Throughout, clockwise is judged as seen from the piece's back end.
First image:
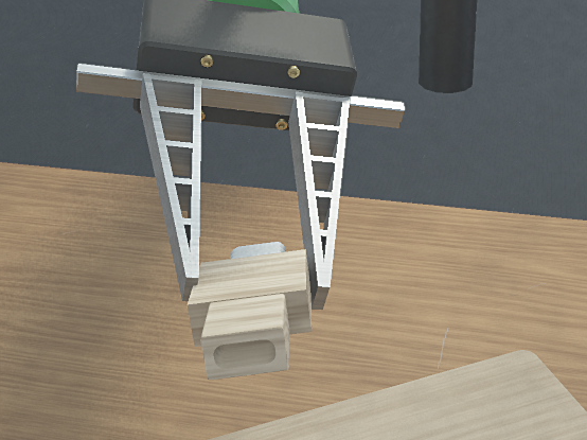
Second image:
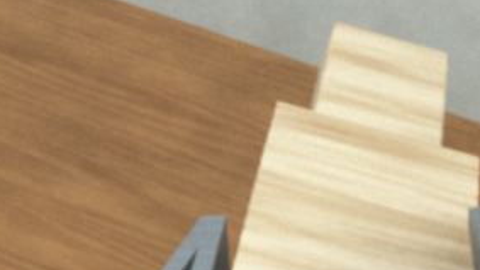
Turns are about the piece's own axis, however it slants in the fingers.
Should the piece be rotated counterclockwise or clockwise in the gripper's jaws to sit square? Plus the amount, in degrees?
15.5° counterclockwise
